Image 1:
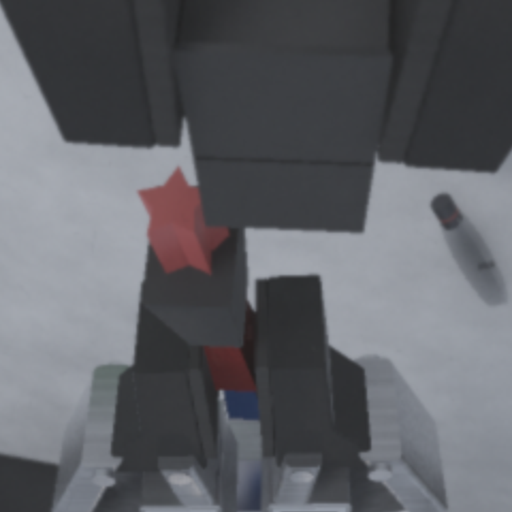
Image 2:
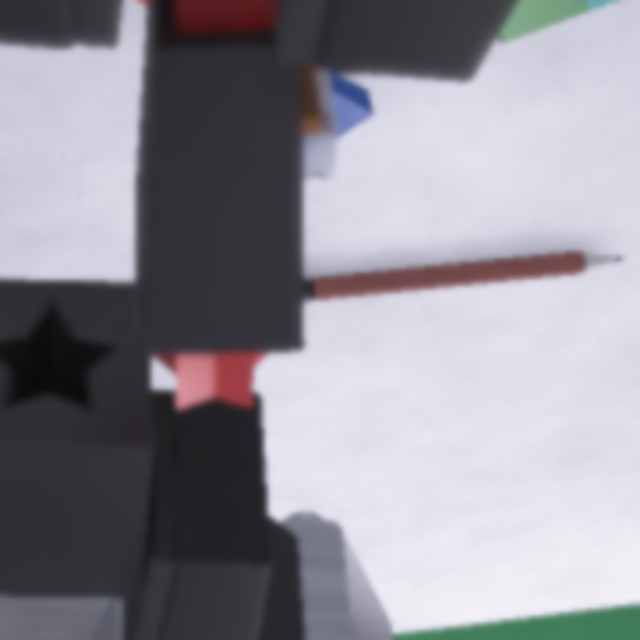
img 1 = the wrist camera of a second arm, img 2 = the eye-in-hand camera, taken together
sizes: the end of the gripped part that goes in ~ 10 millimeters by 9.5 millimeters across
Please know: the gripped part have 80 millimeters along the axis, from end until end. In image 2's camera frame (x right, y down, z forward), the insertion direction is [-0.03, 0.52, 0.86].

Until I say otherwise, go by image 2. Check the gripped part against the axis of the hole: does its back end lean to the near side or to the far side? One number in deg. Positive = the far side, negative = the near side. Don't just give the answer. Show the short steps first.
Tip at (212, 371)
30 mm back along its center line: (221, 68)
If it were straight, that would be at (252, 94)
The difference has a component of 26.4 px to the far side
At about 10.6 px/mm, that's 26.4 / 10.6 = 2.5 mm
Its back end leans asin(2.5 / 30) = 5° that way, so its tip points to the near side
Final answer: 5

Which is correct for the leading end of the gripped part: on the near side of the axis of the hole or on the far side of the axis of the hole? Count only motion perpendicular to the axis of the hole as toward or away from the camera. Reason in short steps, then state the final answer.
Image 2: tip at (212, 371), hole at (49, 358)
Image 1: tip at (173, 202), hole at (289, 162)
Let g be the gap along the axis, d the offset away from image 2's camera, and s the offset to the right in image 2
s ≈ 14.0 mm
In image 2 it looks -1.4 mm out along the axis: 0.6 g + 0.79 d - 0.08 s = -1.4
In image 1 it looks 4.3 mm out along the axis: 0.59 g - 0.81 d - 0.02 s = 4.3
Solving: g = 3.6 mm, d = -3.1 mm
Final answer: near side

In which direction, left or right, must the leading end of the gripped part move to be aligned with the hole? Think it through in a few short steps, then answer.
Tip at (212, 371), hole at (49, 358)
Gap along the axis ≈ 3.6 mm
Pushed straight in, it lands at (208, 396)
Its miss has a component of 160.8 px right
Scale that way ≈ 11.52 px/mm
Offset = 160.8 / 11.52 = 14.0 mm
Final answer: left

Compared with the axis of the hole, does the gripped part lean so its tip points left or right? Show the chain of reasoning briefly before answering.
Tip at (212, 371)
30 mm back along its center line: (221, 68)
If it were straight, that would be at (252, 94)
The difference has a component of 31.3 px left
At about 15.31 px/mm, that's 31.3 / 15.31 = 2.0 mm
Its back end leans asin(2.0 / 30) = 4° that way, so its tip points right
Final answer: right
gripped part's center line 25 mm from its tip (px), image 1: (208, 283)
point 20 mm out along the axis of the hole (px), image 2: (45, 195)
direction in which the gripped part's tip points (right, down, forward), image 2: [0.04, 0.59, 0.81]
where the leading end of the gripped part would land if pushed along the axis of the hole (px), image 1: (169, 184)
